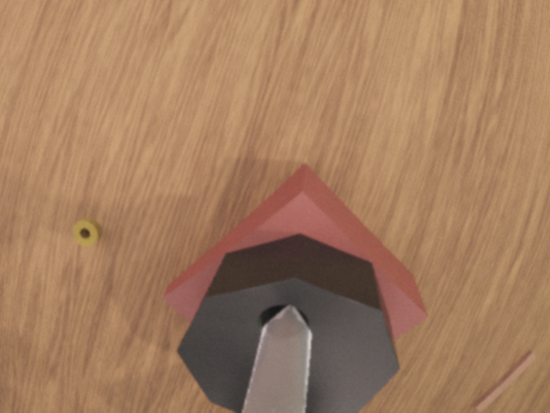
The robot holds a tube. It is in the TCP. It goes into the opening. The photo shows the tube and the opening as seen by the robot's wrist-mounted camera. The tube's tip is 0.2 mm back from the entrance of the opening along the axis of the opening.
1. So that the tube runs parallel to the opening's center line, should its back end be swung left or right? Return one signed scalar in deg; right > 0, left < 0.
0.0
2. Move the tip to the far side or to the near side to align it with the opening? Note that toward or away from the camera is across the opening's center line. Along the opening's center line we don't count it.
far side
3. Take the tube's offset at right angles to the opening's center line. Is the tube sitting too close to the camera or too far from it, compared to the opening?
Too close
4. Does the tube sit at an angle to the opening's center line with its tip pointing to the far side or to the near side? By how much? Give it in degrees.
0.0 degrees
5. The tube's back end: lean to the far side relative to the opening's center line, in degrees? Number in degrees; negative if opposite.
0.0
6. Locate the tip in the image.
(290, 310)
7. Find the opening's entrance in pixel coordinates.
(283, 324)
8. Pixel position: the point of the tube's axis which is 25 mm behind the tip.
(284, 346)
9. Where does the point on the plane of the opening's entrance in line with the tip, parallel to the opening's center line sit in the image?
(290, 309)
